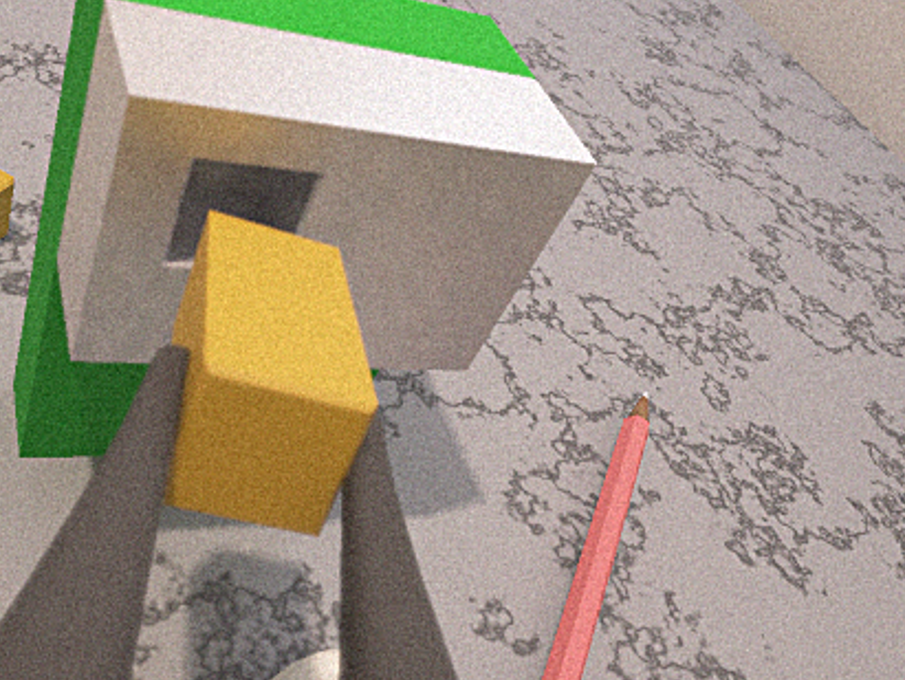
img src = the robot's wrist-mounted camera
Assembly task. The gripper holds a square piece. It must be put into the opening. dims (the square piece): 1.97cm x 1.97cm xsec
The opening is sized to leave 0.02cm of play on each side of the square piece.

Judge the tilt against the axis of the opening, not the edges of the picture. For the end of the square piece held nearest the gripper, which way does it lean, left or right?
left

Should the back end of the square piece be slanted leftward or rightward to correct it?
It should be slanted rightward.

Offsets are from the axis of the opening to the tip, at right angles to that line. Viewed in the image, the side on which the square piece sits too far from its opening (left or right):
Left

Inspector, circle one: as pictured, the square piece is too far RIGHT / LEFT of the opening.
Left

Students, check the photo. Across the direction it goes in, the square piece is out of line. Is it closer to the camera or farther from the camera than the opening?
Farther

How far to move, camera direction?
2 mm toward the camera.

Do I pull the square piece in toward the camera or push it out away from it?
Pull it in toward the camera, 2 mm.

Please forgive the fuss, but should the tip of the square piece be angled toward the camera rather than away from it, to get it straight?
Yes

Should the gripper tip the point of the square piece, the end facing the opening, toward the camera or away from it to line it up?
Toward the camera

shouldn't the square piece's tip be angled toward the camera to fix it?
yes

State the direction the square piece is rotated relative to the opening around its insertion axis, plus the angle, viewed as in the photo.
clockwise, 3°
